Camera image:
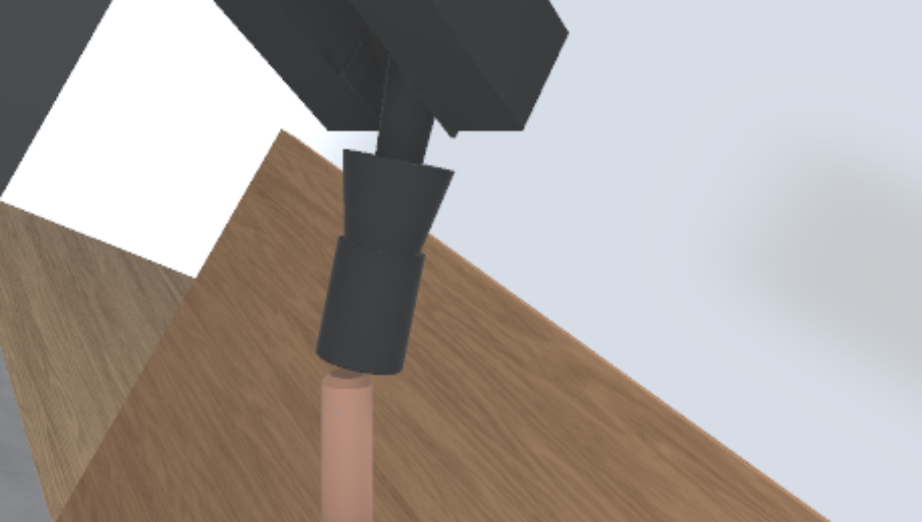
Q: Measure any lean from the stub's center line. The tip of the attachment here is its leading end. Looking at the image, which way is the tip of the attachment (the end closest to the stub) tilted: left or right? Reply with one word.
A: left
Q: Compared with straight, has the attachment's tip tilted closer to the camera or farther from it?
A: Closer to the camera.
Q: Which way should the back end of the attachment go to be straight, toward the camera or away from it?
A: Toward the camera, by 2°.
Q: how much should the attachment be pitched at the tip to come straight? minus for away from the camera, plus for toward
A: -2°
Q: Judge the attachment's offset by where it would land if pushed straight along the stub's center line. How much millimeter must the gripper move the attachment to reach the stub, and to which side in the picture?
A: 1.7 mm to the left
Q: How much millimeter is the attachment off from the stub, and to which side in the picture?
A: 1.7 mm to the right
